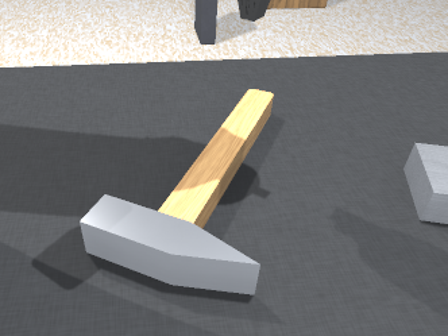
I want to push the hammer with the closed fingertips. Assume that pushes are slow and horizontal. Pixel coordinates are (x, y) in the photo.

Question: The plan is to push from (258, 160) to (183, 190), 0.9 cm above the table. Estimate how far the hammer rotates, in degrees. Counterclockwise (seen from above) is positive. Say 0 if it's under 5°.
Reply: 29
